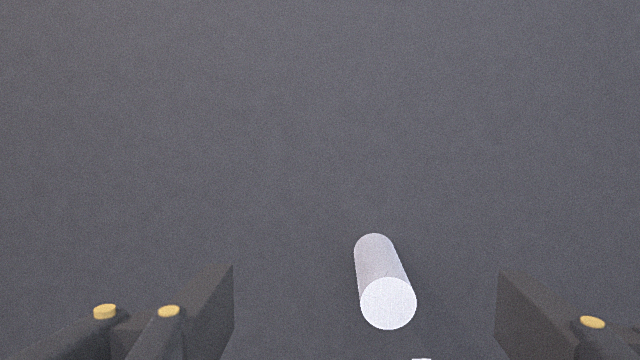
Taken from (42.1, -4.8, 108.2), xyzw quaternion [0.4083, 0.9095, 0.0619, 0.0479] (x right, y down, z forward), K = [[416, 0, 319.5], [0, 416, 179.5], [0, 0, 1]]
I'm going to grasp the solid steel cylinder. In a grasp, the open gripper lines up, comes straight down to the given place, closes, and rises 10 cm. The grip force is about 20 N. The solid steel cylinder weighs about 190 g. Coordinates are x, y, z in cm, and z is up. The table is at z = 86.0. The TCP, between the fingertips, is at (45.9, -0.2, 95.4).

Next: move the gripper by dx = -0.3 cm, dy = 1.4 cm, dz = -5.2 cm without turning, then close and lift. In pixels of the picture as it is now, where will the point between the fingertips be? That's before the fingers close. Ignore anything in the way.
(383, 265)

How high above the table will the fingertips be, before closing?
4.2 cm

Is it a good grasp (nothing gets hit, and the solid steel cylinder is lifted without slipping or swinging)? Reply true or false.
true
